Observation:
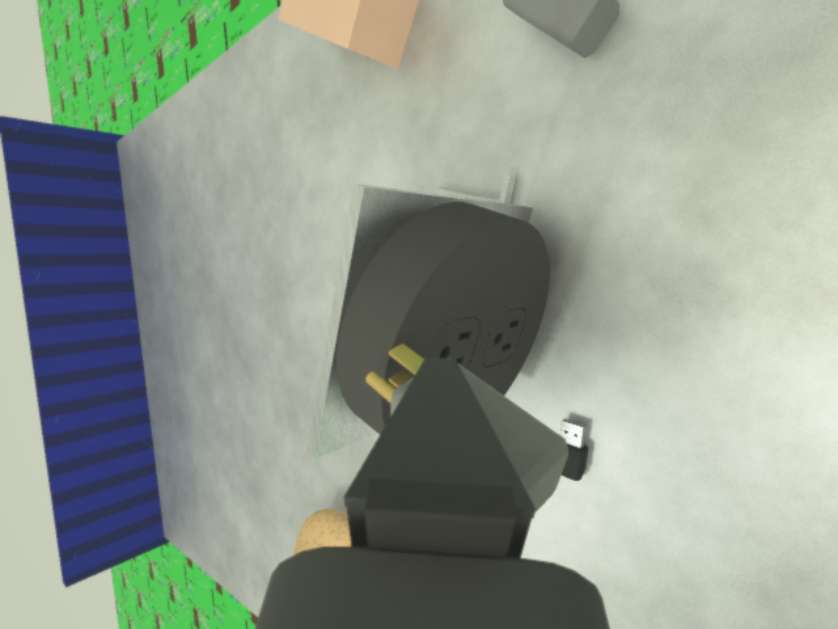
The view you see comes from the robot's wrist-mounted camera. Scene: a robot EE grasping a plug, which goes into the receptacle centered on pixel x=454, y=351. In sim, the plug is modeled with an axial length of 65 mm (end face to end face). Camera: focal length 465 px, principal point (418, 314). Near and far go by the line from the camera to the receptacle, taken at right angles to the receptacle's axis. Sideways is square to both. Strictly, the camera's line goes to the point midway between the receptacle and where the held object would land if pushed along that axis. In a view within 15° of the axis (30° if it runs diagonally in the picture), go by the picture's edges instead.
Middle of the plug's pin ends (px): (383, 368)
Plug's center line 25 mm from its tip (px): (433, 409)
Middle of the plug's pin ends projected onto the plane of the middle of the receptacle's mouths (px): (377, 364)

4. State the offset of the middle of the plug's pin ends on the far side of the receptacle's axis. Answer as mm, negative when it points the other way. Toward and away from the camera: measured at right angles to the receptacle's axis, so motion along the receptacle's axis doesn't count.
-40

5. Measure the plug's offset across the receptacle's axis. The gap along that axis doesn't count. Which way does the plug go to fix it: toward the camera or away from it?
Away from the camera, 40 mm.
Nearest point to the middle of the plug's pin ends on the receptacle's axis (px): (459, 354)
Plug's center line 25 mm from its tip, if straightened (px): (436, 404)

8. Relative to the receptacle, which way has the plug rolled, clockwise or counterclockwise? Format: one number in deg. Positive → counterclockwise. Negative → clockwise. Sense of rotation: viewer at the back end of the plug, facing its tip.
+19

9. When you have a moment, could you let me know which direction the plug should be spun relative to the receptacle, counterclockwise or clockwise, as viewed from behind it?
Clockwise

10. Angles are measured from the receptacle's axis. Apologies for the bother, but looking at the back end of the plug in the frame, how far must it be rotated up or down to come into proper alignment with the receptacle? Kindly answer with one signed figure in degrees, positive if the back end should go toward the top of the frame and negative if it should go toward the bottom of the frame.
+4°

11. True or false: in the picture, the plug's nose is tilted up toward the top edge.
True
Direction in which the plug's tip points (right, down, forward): [-0.68, -0.45, 0.58]
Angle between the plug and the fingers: 46°
